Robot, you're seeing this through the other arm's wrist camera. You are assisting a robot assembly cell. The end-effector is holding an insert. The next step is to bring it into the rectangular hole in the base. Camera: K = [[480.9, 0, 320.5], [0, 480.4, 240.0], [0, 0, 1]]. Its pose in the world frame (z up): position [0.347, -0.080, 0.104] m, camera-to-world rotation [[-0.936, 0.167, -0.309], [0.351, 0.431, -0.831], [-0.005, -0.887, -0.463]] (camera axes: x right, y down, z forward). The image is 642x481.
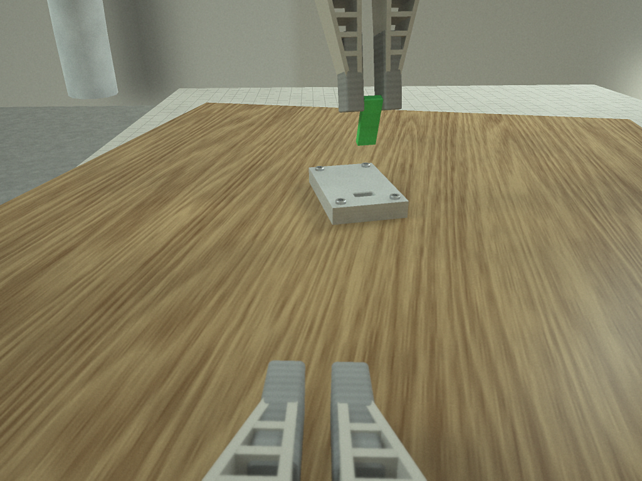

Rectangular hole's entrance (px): (364, 194)
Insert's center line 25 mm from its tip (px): (372, 98)
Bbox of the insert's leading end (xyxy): [356, 141, 374, 146]
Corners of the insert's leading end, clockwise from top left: (356, 142), (373, 141), (374, 144), (357, 146)
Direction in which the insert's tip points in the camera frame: [-0.06, 0.69, 0.72]
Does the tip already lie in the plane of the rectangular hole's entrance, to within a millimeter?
No
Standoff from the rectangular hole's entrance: 26.9 mm
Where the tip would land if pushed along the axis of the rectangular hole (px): (363, 193)
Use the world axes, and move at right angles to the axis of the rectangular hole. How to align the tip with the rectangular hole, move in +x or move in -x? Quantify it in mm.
+x, 0.1 mm
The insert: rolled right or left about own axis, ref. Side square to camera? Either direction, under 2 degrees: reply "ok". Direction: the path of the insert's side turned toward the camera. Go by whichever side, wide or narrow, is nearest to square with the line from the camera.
Right
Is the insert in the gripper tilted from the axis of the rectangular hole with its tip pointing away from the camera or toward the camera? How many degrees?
Away, 19 degrees
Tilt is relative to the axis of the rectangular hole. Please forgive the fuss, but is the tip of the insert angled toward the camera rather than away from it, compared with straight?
No
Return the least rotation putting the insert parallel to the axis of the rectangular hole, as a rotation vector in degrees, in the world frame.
[19, -3, 0]
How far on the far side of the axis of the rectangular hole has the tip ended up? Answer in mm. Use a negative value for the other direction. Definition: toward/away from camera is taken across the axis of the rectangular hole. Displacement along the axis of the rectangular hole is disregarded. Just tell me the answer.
0.6
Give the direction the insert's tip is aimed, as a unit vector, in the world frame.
[-0.05, -0.33, -0.94]
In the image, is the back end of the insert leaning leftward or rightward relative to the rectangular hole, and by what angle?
Rightward, 5°
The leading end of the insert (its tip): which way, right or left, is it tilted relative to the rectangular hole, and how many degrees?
Left, 5°
